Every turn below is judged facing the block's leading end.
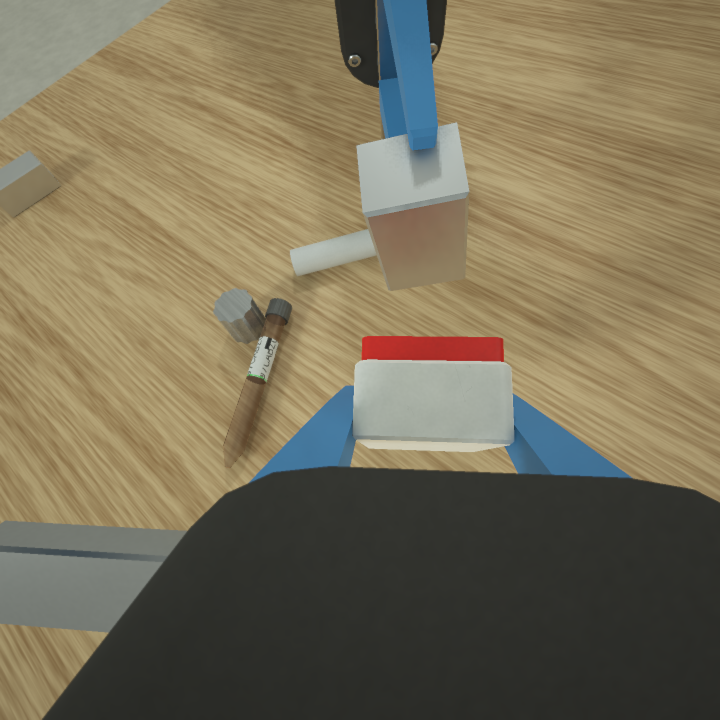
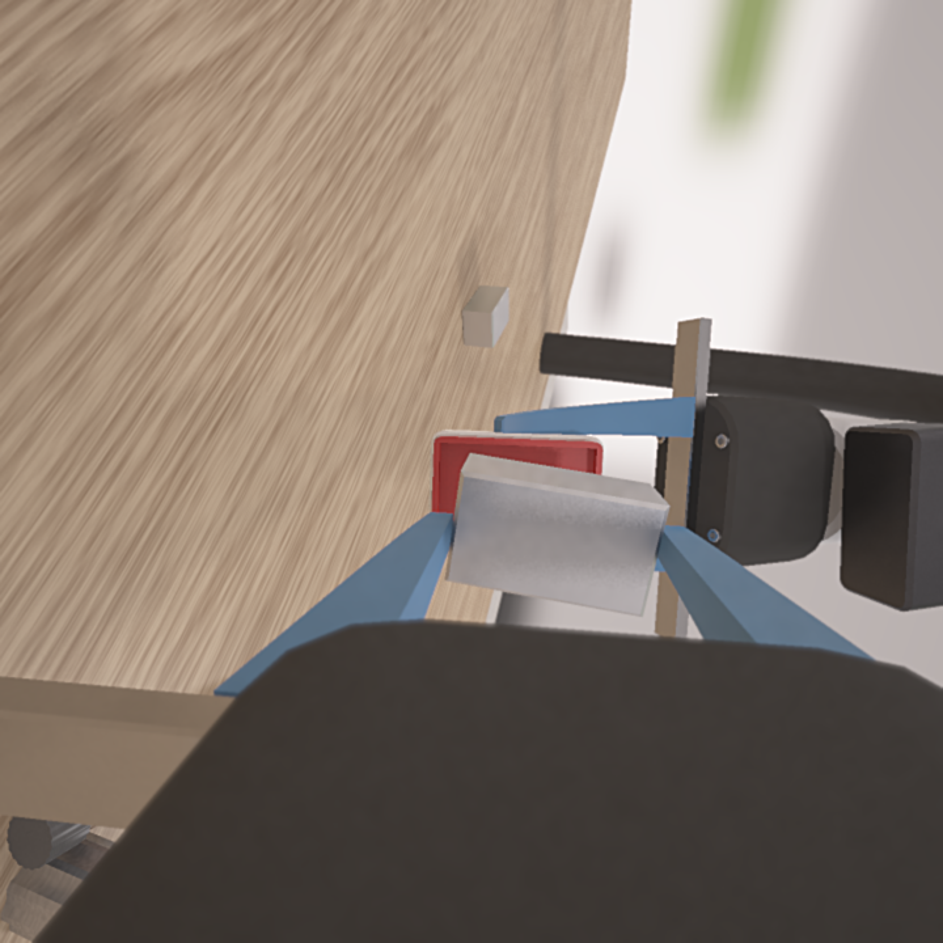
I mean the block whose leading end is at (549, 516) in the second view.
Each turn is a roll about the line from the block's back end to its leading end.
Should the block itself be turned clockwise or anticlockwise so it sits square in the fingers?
Clockwise
